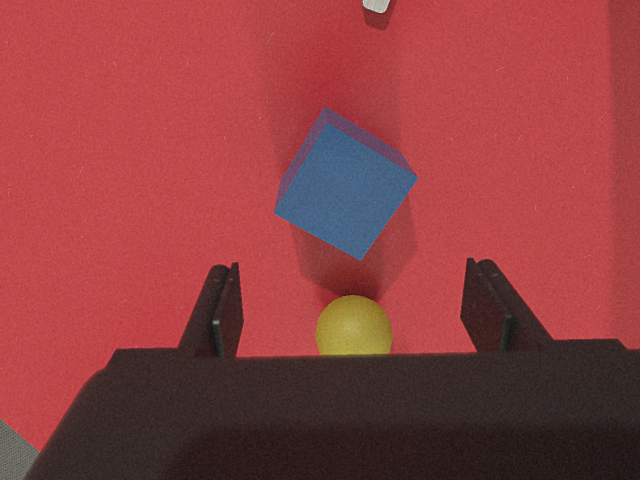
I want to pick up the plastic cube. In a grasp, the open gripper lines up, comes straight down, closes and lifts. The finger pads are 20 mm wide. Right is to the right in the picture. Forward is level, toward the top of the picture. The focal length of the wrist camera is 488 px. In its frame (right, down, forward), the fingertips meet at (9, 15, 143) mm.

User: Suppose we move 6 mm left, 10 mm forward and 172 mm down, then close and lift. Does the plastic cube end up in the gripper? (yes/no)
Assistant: no

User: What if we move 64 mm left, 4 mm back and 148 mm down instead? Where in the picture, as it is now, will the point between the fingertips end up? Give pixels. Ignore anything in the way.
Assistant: (222, 167)

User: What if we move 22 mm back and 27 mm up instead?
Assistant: (357, 416)

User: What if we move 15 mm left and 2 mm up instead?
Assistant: (301, 294)

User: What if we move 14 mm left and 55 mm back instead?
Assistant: (306, 431)

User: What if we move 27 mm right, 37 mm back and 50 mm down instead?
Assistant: (405, 307)

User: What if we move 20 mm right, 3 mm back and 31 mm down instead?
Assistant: (403, 252)

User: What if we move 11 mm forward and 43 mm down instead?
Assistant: (344, 204)
